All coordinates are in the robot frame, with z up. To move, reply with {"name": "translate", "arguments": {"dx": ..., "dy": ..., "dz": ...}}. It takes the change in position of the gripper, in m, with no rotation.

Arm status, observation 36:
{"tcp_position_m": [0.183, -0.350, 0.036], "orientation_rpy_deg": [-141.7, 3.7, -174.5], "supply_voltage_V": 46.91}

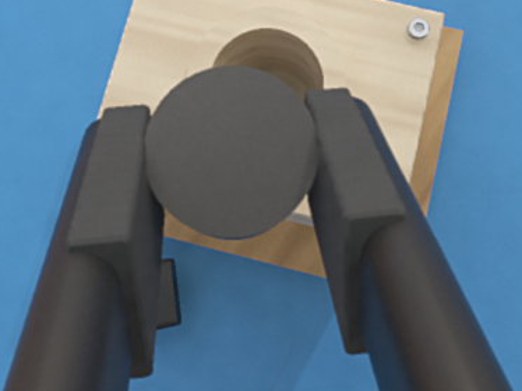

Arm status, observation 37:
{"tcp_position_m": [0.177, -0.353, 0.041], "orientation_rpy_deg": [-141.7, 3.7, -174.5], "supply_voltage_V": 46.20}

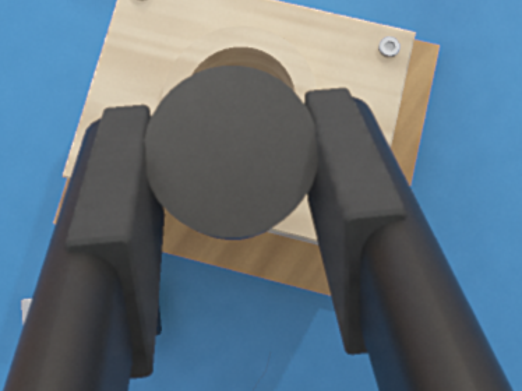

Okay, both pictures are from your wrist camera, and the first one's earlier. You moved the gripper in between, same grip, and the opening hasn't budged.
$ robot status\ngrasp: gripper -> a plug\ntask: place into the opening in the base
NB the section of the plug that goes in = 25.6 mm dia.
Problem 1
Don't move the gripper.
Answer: {"name": "translate", "arguments": {"dx": 0.000, "dy": 0.000, "dz": 0.000}}

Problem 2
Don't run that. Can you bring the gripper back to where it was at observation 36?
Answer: {"name": "translate", "arguments": {"dx": 0.006, "dy": 0.003, "dz": -0.005}}
